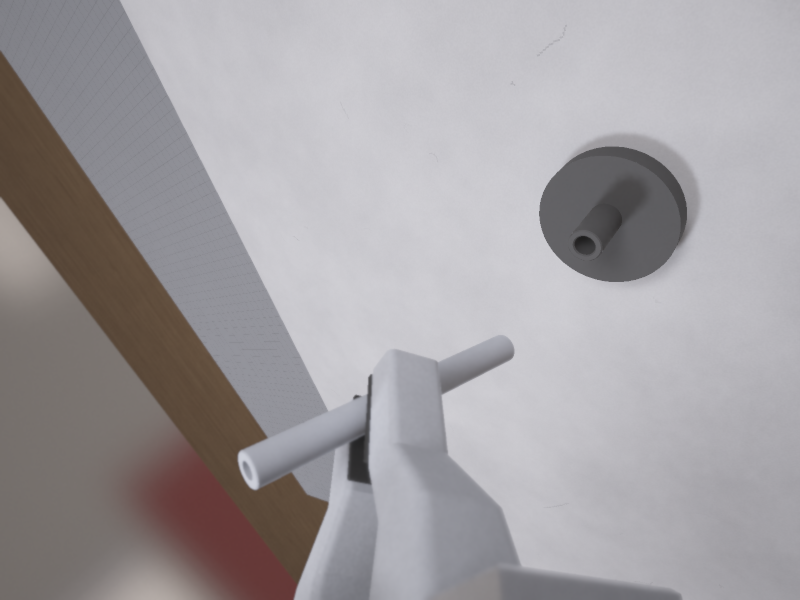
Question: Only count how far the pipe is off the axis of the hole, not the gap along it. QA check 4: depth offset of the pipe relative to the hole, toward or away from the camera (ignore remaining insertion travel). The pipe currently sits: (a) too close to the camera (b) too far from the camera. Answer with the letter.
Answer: a
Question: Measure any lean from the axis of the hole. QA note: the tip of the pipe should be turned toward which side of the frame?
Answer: Left
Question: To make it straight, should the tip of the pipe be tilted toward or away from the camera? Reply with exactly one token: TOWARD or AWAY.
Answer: TOWARD
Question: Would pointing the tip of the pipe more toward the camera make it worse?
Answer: No
